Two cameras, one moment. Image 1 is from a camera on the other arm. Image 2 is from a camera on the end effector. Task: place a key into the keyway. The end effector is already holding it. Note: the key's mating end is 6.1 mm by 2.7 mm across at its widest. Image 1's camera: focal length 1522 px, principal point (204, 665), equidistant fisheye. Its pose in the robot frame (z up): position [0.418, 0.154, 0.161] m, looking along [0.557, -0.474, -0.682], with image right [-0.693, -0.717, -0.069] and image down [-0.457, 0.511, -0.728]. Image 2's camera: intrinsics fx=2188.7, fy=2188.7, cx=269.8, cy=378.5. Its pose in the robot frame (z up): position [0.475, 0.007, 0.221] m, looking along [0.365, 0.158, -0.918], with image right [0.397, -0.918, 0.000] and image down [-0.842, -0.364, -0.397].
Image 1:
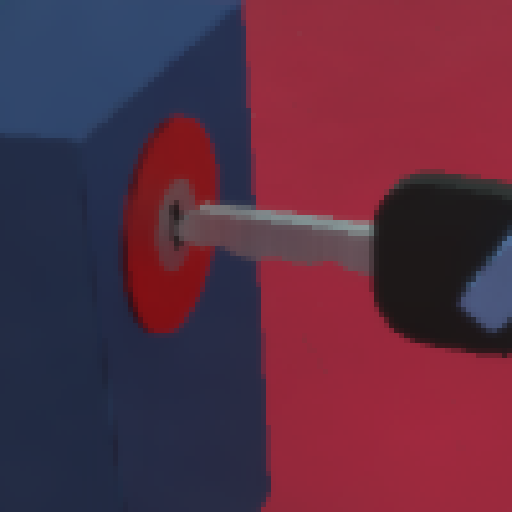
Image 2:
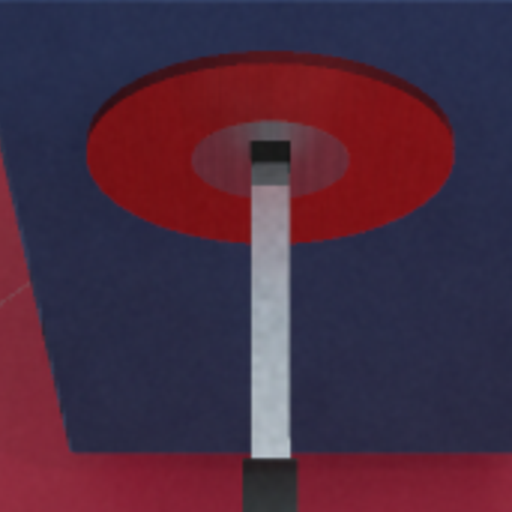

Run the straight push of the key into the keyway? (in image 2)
Yes. It's lined up and straight, so guide it straight in.
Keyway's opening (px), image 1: (176, 225)
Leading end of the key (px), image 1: (181, 226)
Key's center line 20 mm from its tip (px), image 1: (331, 245)
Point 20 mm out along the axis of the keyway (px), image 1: (326, 245)
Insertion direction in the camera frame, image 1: [-0.92, -0.22, 0.32]
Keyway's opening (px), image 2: (270, 160)
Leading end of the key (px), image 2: (270, 169)
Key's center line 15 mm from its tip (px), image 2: (270, 348)
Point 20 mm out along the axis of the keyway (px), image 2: (270, 401)
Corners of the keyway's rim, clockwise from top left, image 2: (250, 140), (290, 140), (289, 180), (251, 180)
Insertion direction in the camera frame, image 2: [0.00, -0.92, 0.40]
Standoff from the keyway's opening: 1 mm
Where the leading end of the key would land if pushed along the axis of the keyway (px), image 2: (270, 160)
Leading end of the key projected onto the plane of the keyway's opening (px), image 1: (176, 225)
